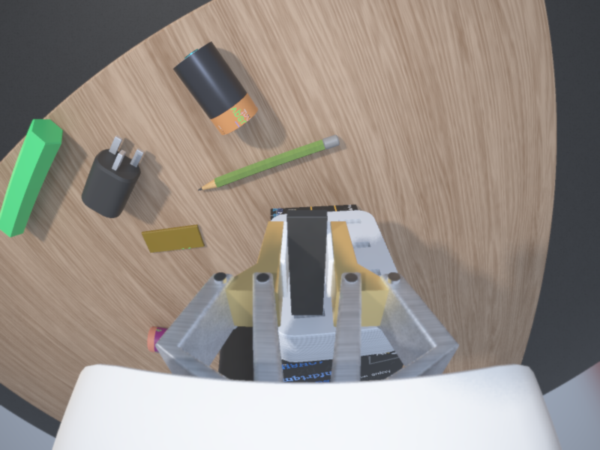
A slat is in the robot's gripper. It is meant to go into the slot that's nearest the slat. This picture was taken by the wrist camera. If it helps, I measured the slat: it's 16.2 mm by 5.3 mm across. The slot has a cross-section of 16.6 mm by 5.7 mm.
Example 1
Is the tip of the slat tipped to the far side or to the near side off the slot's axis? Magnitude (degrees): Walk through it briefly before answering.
If it were straight, the slat would be seen about 39° from end-on
It's seen about 39° from end-on
Its back end leans 39 - 39 = 0°
So: 0°

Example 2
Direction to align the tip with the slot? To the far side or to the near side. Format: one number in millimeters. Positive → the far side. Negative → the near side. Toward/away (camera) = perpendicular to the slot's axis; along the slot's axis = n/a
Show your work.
Tip at (307, 311), slot at (309, 313)
Gap along the axis ≈ 3.3 mm
Pushed straight in, it lands at (307, 315)
Its miss has a component of 2.3 px to the near side
Scale that way ≈ 1.47 px/mm
Offset = 2.3 / 1.47 = 1.6 mm
So: 1.6

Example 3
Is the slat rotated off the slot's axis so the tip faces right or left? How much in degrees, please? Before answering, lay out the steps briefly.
Tip at (307, 311)
50 mm back along its center line: (307, 236)
If it were straight, that would be at (307, 236)
The difference has a component of 0.1 px right
At about 2.39 px/mm, that's 0.1 / 2.39 = 0.0 mm
Its back end leans asin(0.0 / 50) = 0° that way
So: 0°
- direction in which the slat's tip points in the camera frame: [0.00, 0.82, 0.58]
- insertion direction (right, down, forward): [0.00, 0.82, 0.57]
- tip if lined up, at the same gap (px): (309, 309)
